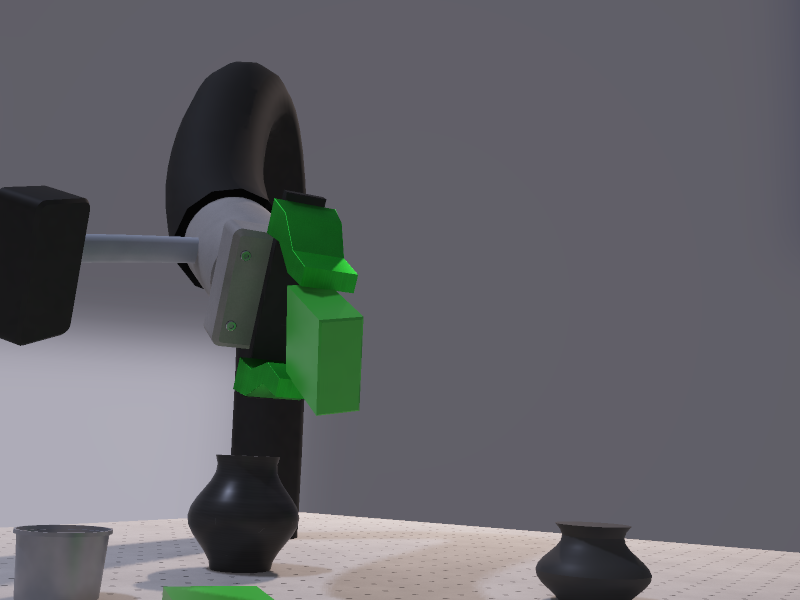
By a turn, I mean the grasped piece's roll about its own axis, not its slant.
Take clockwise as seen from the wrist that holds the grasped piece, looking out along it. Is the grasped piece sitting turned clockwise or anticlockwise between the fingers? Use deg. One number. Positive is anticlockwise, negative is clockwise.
-12
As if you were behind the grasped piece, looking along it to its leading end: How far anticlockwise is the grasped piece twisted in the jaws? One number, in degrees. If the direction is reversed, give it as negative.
-12
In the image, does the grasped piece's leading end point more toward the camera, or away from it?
Toward
